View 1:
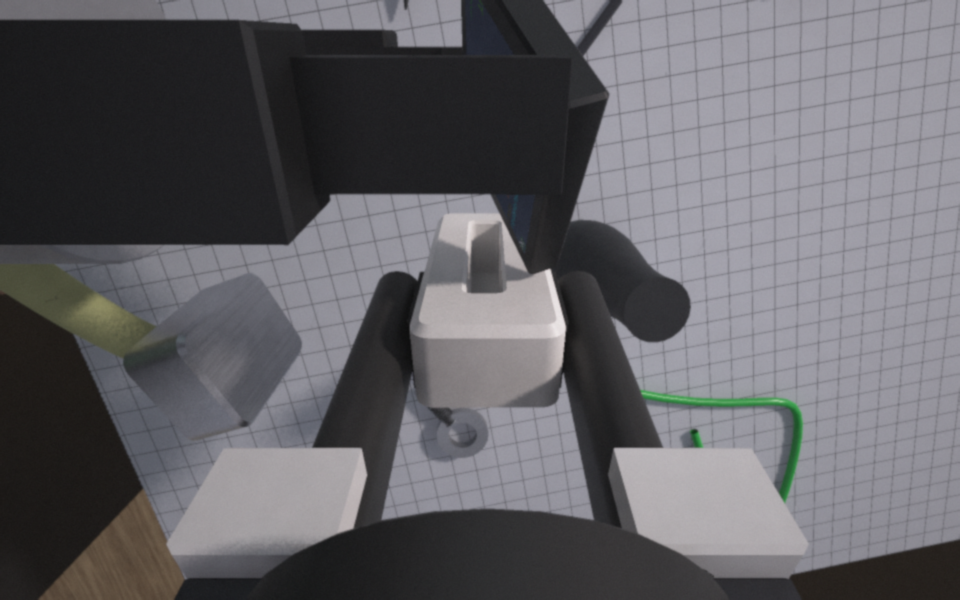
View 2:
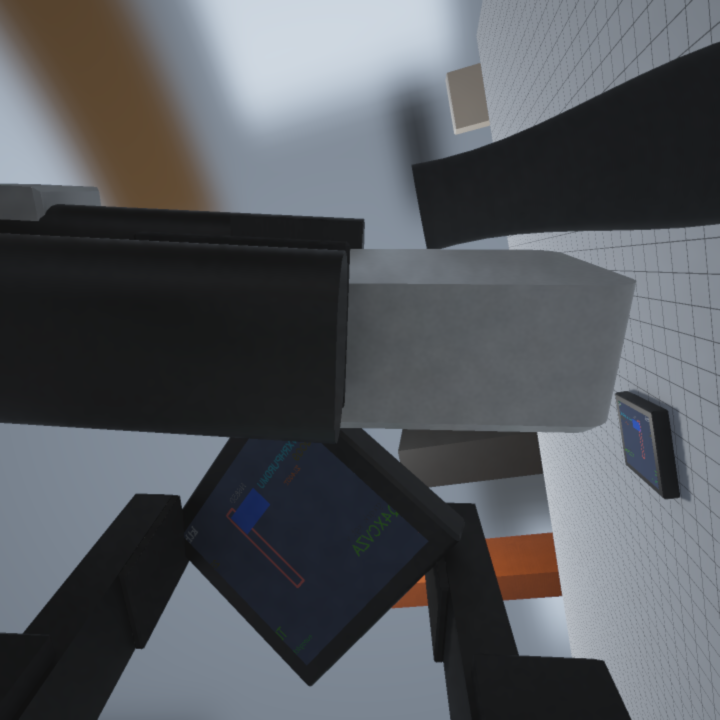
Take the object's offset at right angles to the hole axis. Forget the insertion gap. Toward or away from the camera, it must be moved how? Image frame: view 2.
Toward the camera

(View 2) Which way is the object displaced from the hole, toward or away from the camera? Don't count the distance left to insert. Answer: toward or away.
away

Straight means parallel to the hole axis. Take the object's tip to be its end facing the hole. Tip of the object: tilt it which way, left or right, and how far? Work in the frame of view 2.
34° to the left

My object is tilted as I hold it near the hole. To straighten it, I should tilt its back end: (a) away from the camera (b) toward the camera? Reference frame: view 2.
b

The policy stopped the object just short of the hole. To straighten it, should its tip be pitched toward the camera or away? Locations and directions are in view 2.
Its tip should be pitched away from the camera.

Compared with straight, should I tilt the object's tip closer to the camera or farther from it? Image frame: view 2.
Farther from the camera.
